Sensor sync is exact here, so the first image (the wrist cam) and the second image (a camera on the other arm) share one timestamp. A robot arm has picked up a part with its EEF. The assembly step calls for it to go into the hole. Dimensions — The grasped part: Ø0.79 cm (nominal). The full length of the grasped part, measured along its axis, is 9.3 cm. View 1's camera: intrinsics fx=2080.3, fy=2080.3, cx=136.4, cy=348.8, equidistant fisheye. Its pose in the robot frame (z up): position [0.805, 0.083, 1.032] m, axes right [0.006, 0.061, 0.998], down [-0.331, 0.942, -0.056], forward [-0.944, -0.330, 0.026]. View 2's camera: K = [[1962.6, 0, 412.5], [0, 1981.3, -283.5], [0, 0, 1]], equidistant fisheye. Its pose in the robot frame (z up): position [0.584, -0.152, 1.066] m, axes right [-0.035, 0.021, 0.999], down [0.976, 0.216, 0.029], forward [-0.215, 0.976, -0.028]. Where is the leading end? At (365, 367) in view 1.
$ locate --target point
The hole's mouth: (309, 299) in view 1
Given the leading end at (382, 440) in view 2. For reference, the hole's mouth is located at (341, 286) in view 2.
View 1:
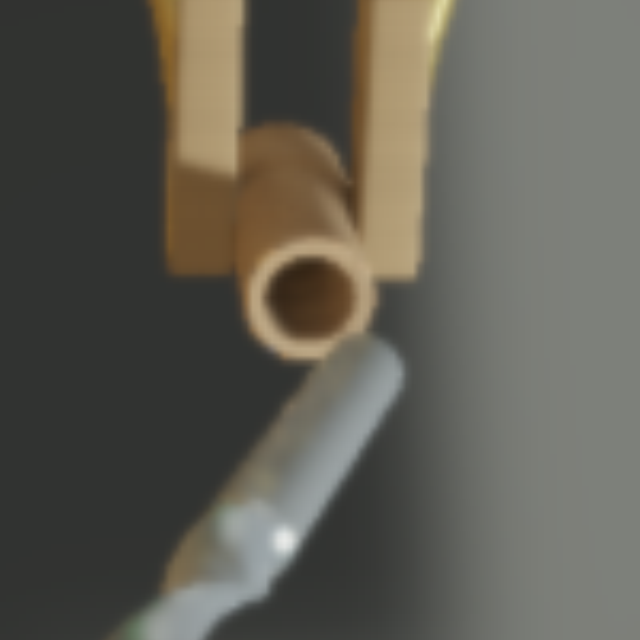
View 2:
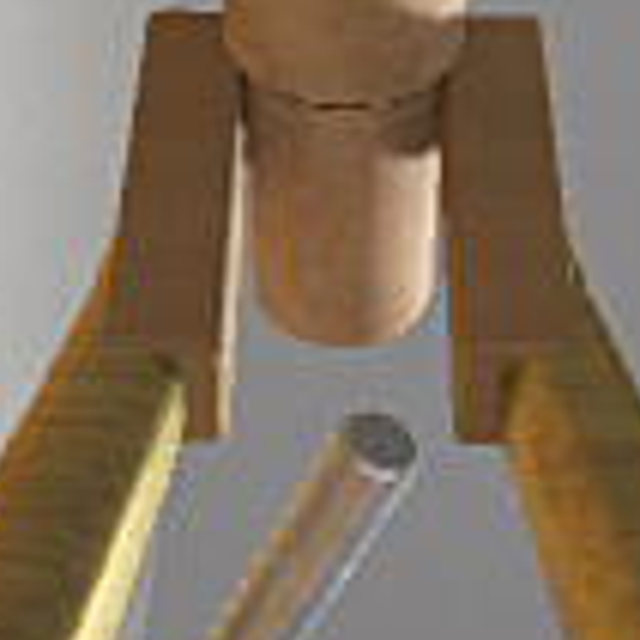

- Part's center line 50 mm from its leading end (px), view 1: (211, 585)
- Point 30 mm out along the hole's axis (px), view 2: (339, 518)
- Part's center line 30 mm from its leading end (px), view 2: (262, 627)
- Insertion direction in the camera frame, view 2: [0.03, -0.87, -0.49]
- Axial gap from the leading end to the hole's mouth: 19.0 mm
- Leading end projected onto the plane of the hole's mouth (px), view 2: (386, 286)
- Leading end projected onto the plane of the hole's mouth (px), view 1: (342, 300)
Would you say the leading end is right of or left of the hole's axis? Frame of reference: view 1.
Right
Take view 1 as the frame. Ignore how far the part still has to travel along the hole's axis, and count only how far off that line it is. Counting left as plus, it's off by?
-3.4 mm
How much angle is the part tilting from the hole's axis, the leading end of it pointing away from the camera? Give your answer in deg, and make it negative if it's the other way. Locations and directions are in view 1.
8
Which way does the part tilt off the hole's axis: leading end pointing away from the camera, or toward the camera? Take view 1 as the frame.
Away
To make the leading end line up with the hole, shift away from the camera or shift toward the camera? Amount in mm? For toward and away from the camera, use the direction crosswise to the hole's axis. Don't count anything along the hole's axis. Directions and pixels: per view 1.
Toward, 1.2 mm
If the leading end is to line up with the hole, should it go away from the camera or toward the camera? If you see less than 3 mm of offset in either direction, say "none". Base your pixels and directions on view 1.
none
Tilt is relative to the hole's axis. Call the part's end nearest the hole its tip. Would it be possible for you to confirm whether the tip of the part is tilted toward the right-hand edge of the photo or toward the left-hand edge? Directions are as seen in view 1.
It is tilted toward the right-hand edge.
